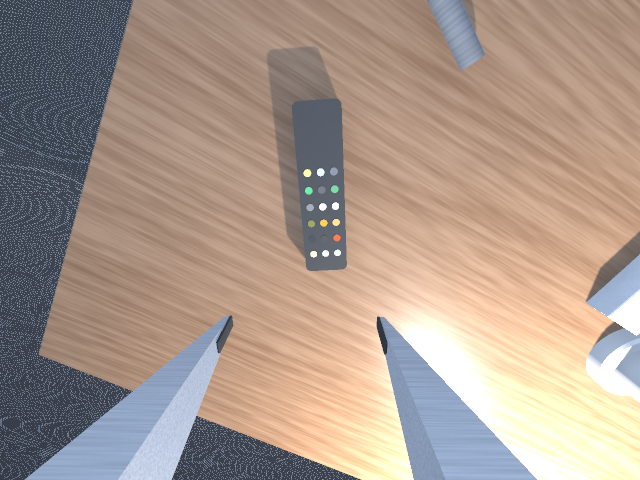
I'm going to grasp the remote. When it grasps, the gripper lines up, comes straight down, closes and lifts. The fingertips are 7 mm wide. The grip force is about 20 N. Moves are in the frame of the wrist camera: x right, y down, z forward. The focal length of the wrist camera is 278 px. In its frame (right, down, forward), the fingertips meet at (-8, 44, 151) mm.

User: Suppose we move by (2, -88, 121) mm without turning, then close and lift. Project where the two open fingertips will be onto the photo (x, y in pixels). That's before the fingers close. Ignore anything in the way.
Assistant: (273, 194) and (353, 194)

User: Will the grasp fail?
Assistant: No
